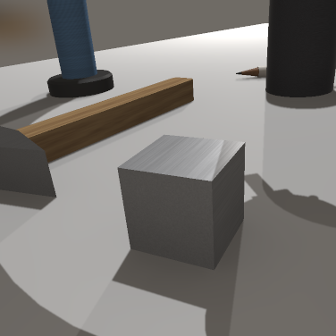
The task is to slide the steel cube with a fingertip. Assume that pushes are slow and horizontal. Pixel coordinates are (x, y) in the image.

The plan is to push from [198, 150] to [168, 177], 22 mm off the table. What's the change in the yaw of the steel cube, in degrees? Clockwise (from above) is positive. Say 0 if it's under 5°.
-27
